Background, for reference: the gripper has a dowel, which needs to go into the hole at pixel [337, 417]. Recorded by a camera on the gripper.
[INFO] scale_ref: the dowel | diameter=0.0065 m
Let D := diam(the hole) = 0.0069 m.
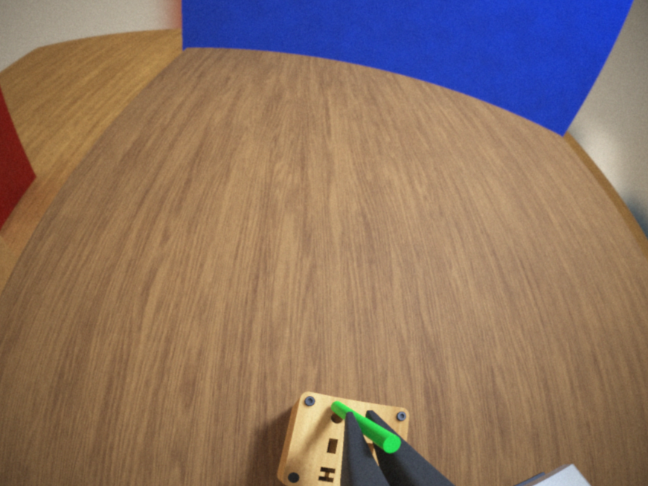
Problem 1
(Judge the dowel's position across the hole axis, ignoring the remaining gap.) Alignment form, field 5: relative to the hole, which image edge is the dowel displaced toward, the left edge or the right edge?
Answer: Left edge
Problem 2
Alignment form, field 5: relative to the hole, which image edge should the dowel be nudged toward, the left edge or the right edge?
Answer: Right edge
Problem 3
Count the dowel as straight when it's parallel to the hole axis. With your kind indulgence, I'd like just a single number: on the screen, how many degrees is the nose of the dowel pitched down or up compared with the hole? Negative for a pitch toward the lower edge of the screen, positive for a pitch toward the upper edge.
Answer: +21°
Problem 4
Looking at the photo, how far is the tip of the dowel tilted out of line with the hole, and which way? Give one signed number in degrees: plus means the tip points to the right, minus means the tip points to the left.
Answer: -2°
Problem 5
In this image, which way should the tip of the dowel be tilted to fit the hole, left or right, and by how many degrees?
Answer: Right, 2 degrees
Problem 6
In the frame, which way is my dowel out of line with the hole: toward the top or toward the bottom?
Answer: top
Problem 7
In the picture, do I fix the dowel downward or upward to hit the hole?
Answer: Fix it downward in the picture.
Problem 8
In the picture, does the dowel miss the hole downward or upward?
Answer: It misses upward in the picture.
